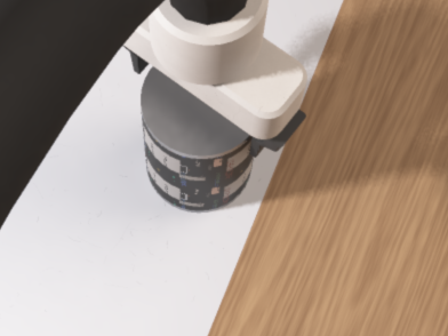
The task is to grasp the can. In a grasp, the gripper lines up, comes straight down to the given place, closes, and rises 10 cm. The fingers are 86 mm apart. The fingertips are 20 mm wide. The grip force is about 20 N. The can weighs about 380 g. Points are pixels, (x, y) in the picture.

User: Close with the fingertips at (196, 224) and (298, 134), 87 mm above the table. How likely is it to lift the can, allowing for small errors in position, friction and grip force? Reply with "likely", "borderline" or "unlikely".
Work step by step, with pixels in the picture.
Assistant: Way in: clear.
Between the pads: nothing. They close 4 mm to the side of it.
Answer: unlikely
